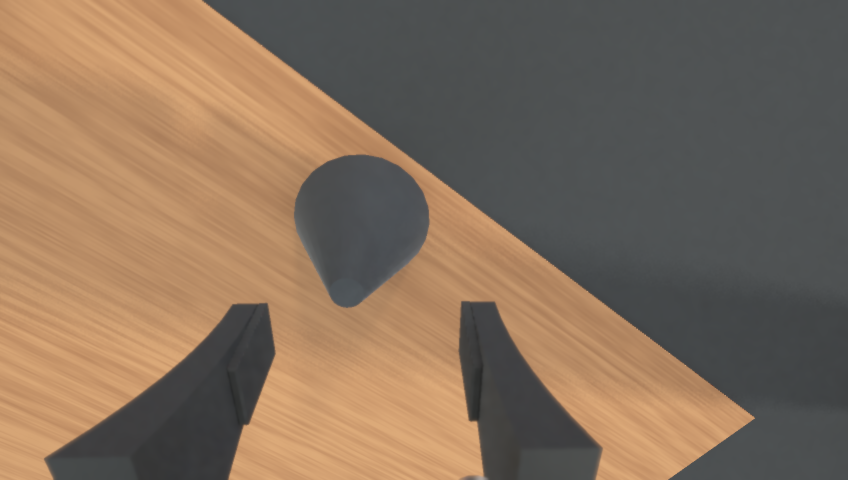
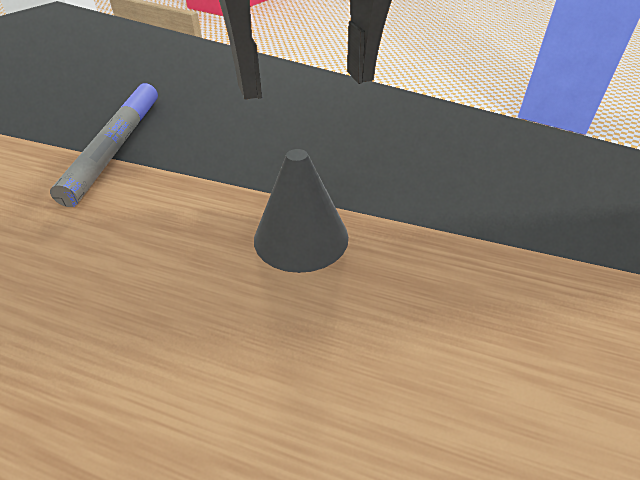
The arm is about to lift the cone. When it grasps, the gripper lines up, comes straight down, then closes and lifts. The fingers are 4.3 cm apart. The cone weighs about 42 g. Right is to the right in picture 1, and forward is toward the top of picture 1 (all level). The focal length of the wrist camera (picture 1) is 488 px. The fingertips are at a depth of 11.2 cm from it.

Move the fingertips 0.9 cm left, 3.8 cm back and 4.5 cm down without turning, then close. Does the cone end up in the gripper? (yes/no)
no

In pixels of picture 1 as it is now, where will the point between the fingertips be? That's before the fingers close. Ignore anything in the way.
(356, 340)

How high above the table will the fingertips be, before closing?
3.8 cm

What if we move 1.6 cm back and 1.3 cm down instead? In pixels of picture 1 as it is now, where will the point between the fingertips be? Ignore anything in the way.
(373, 346)

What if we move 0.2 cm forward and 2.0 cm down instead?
(371, 277)
